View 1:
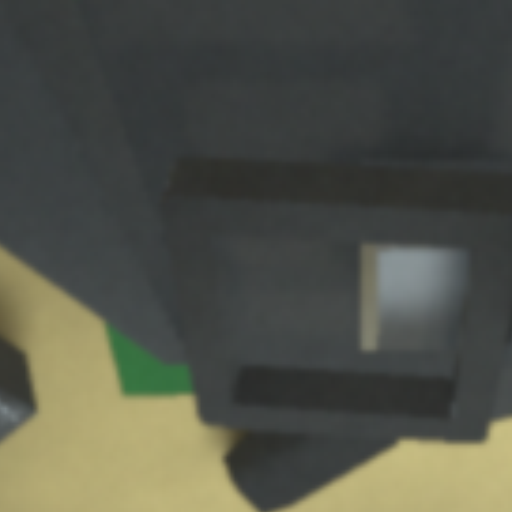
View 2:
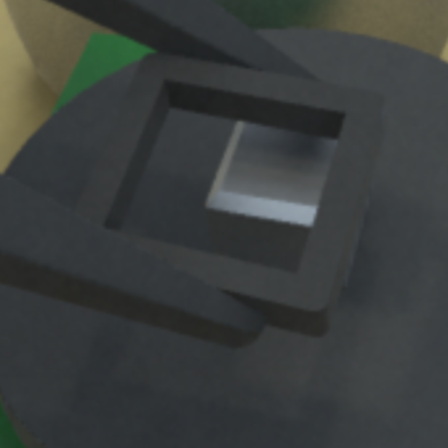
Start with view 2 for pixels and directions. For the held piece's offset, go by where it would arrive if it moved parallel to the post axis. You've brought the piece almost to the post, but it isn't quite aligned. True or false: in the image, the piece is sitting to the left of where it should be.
True

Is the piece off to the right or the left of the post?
It's off to the left.

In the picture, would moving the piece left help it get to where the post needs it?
No

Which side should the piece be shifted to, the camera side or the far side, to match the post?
The far side, 9.5 mm.

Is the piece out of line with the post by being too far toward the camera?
Yes

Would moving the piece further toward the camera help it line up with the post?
No

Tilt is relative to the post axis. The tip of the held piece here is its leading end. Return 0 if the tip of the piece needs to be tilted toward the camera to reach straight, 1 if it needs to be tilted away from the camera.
0

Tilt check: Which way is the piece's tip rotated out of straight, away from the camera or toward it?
The tip is rotated 5° away from the camera.
